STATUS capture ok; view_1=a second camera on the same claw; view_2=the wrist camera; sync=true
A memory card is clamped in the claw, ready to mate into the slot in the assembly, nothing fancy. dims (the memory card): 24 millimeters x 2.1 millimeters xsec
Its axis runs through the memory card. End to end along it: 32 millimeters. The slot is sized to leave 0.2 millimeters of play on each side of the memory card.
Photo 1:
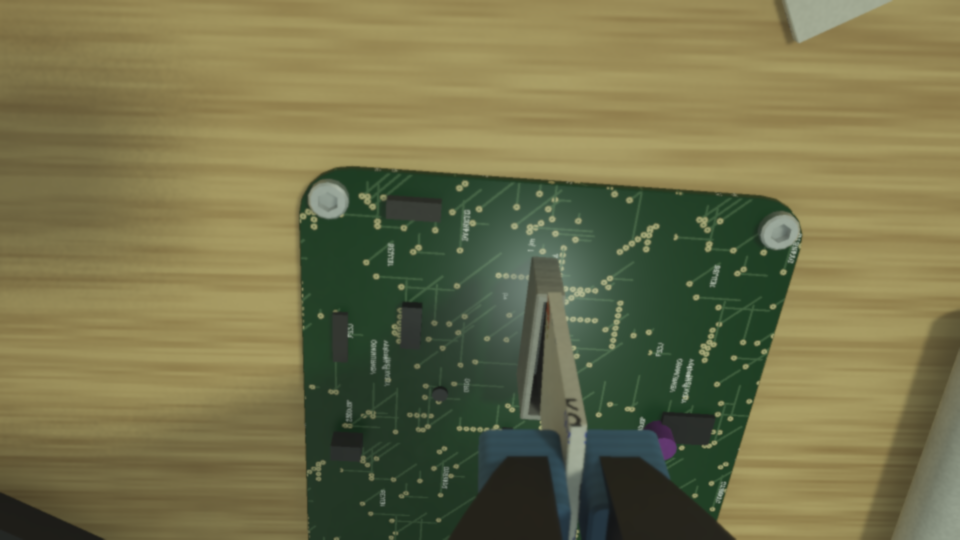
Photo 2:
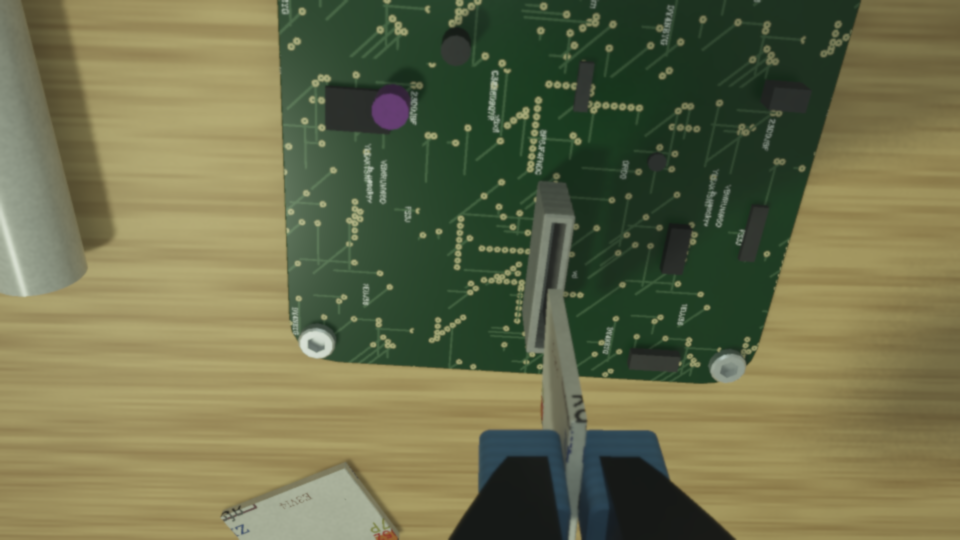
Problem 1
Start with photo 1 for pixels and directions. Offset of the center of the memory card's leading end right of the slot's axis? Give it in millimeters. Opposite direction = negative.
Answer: 1.5
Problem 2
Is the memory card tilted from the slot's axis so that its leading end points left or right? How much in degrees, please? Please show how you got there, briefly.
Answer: Leading end at [550, 355]
30 mm back along its center line: [570, 487]
If it were straight, that would be at [570, 487]
The difference has a component of 0.0 px right
At about 7.68 px/mm, that's 0.0 / 7.68 = 0.0 mm
Its back end leans asin(0.0 / 30) = 0° that way
=> 0°
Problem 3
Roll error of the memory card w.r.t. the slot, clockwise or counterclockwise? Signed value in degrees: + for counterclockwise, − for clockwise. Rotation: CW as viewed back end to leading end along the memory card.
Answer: 4
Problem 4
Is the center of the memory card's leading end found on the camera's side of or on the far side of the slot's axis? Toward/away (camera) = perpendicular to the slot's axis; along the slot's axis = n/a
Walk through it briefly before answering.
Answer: Photo 1: leading end at [550, 355], slot at [542, 361]
Photo 2: leading end at [550, 352], slot at [549, 288]
Let g be the gap along the axis, d the offset away from photo 1's camera, and s the offset to the right in photo 1
s ≈ 1.5 mm
In photo 1 it looks -0.8 mm out along the axis: 0.58 g + 0.81 d - 0.01 s = -0.8
In photo 2 it looks 10.3 mm out along the axis: 0.51 g - 0.86 d - 0.03 s = 10.3
Solving: g = 8.4 mm, d = -7.0 mm
=> Camera's side
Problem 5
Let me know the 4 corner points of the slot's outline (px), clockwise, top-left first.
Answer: [543, 301], [557, 302], [540, 415], [527, 415]
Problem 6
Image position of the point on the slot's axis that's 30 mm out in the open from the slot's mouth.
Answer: [558, 482]
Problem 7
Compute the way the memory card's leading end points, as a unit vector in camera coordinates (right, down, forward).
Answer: [-0.01, -0.48, 0.88]
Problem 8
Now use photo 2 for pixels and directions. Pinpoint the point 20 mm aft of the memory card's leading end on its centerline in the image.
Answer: [562, 433]
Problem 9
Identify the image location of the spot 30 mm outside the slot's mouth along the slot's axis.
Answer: [569, 400]
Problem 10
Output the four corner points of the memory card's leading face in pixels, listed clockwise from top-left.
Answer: [547, 288], [561, 288], [552, 410], [540, 410]
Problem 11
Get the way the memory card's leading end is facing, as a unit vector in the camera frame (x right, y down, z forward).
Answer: [-0.01, -0.48, 0.88]
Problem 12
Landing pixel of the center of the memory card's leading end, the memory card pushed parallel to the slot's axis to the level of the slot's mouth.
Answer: [546, 324]
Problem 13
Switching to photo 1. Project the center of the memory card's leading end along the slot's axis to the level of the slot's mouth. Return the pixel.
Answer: [545, 327]
